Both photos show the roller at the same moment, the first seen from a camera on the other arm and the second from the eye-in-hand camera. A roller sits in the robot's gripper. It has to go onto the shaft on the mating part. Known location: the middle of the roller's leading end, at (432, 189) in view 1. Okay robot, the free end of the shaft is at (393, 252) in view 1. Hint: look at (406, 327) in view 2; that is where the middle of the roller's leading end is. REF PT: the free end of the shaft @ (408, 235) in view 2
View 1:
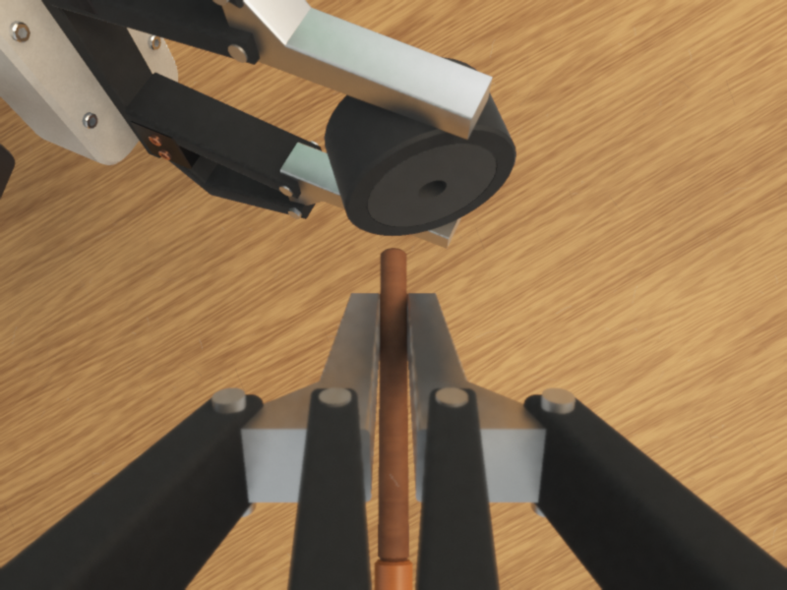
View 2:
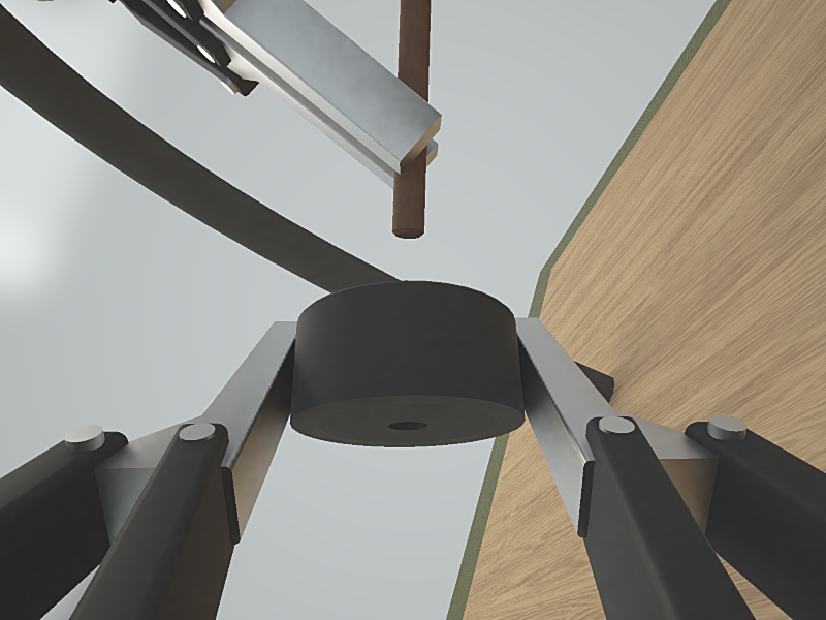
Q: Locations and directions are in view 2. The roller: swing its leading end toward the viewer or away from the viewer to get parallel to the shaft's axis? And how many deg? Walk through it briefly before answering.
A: If it were straight, the roller would be seen about 85° from end-on
It's seen about 68° from end-on
Its back end leans 85 - 68 = 17° toward the viewer, so its leading end points away from the viewer
Final answer: 17 degrees toward
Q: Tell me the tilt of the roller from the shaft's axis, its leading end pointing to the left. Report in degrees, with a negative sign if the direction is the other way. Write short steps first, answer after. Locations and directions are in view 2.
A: Leading end at (406, 327)
20 mm back along its center line: (407, 419)
If it were straight, that would be at (403, 421)
The difference has a component of 4.2 px to the right
At about 4.86 px/mm, that's 4.2 / 4.86 = 0.9 mm
Its back end leans asin(0.9 / 20) = 3° that way, so its leading end points to the left
Final answer: 3
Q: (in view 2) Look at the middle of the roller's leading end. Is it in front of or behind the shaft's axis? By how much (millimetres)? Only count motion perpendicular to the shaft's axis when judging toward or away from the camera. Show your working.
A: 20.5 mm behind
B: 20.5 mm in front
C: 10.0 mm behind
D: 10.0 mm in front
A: View 2: leading end at (406, 327), shaft at (408, 235)
View 1: leading end at (432, 189), shaft at (393, 252)
Let g be the gap along the axis, d the offset away from view 2's camera, and s the offset to the right in view 2
s ≈ 0.3 mm
In view 2 it looks 19.4 mm out along the axis: 0.97 g + 0.24 d = 19.4
In view 1 it looks 10.0 mm across the axis (right is positive): 1.0 d + 0.01 s = 10.0
Solving: g = 17.5 mm, d = 10.0 mm
Final answer: C
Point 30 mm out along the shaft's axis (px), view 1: (393, 147)
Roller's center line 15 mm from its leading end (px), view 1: (414, 143)
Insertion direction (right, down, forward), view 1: [0.00, 0.95, -0.32]
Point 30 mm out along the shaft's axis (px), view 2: (403, 386)
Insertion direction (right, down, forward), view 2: [0.03, -0.99, 0.12]
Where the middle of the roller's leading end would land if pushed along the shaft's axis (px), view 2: (409, 247)
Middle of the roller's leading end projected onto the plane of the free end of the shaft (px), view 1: (433, 252)
